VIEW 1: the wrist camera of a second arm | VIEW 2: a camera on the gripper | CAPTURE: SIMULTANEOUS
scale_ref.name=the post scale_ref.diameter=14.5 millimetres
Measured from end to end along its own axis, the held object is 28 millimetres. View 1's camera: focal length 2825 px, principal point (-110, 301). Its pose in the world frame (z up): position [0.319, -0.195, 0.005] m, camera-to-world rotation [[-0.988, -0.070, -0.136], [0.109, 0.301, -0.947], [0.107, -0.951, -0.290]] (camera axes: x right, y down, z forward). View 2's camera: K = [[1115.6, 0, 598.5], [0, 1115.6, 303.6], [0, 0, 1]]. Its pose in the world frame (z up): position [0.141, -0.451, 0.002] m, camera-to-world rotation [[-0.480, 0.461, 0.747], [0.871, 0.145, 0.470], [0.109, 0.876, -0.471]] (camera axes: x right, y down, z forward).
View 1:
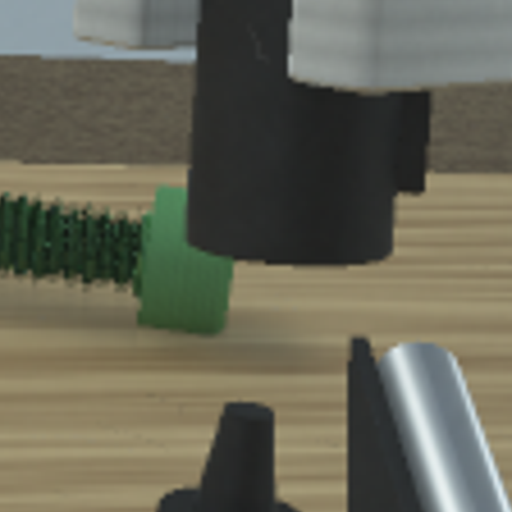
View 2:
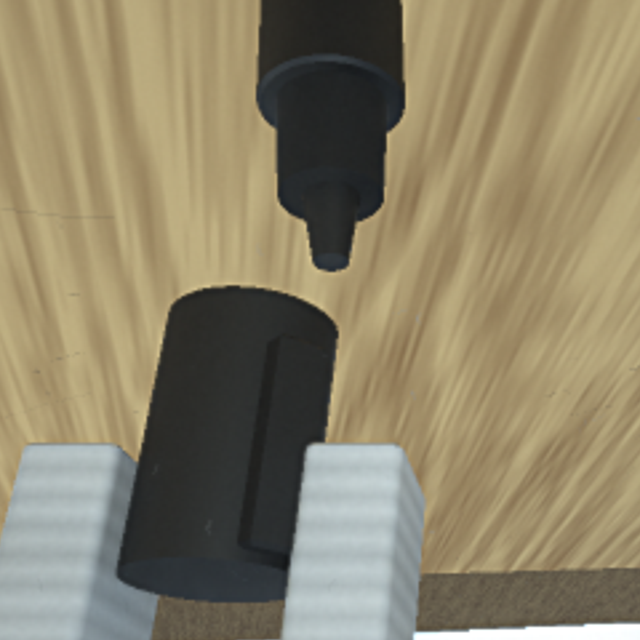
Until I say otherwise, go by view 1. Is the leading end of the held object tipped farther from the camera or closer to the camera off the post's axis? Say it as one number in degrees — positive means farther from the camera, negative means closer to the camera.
-4.2
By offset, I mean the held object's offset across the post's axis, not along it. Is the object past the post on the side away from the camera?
Yes
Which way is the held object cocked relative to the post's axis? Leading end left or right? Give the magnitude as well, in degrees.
right, 4.6°
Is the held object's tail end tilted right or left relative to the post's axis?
left
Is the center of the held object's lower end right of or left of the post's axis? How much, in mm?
right, 1.1 mm
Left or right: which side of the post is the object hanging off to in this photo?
right
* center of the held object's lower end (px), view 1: (287, 247)
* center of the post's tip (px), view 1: (249, 409)
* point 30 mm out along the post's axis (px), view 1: (302, 64)
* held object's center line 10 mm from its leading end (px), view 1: (295, 133)
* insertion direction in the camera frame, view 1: [-0.11, 0.95, 0.29]
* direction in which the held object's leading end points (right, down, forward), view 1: [-0.04, 0.98, 0.21]
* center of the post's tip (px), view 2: (330, 262)
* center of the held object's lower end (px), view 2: (255, 323)
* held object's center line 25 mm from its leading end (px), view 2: (218, 548)
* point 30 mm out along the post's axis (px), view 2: (329, 499)
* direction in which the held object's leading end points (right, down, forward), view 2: [0.00, -0.88, 0.47]
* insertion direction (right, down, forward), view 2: [-0.11, -0.88, 0.47]
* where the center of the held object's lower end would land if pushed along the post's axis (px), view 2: (259, 232)
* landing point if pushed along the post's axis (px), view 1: (267, 376)
